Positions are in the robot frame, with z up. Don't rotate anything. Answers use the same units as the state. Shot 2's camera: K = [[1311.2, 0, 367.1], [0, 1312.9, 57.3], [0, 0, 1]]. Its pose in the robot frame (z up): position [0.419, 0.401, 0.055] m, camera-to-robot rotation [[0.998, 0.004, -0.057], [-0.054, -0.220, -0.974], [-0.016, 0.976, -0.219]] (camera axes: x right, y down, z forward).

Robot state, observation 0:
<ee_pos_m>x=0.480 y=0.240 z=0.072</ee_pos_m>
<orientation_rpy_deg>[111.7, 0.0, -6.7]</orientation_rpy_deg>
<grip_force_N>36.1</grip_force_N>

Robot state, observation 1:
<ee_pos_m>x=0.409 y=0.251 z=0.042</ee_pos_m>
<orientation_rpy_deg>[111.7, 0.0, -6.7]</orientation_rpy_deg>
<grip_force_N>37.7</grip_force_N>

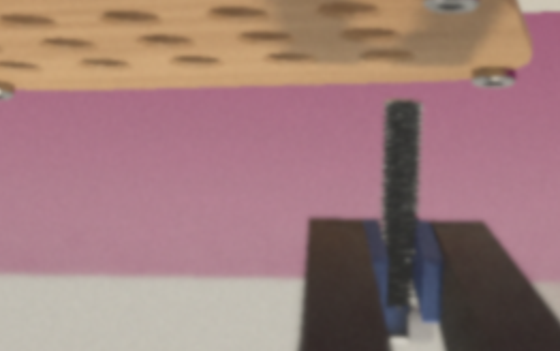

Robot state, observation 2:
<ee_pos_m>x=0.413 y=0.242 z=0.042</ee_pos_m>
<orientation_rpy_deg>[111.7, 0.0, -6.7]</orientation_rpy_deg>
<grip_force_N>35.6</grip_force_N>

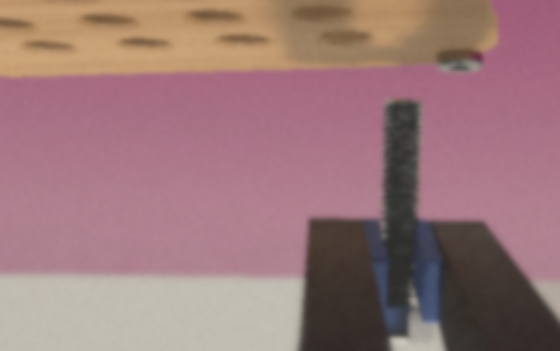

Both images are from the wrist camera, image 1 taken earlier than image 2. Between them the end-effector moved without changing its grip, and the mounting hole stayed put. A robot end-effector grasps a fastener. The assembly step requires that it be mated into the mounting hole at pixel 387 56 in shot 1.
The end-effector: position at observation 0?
x=0.480 y=0.240 z=0.072
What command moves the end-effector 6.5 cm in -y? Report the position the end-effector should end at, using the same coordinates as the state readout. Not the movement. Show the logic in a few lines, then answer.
Now at x=0.413 y=0.242 z=0.042
Move by x=0.000 y=-0.065 z=0.000
x: 0.413 + 0.000 = 0.413
y: 0.242 - 0.065 = 0.177
z: 0.042 + 0.000 = 0.042
=> x=0.413 y=0.177 z=0.042
